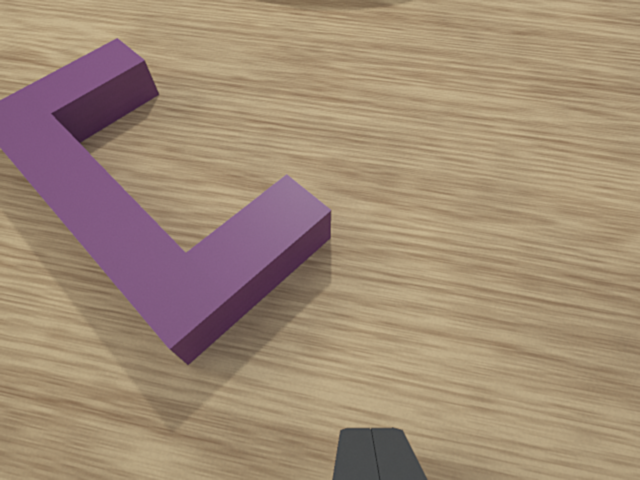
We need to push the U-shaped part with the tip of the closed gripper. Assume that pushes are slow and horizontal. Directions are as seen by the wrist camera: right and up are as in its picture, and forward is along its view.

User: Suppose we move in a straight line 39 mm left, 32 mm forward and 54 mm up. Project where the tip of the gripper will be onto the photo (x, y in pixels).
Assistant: [232, 215]

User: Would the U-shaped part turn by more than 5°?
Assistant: Yes

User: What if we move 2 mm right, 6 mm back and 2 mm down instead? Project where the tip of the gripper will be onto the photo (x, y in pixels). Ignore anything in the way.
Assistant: [382, 455]

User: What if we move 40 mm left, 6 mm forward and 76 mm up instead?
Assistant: [207, 119]
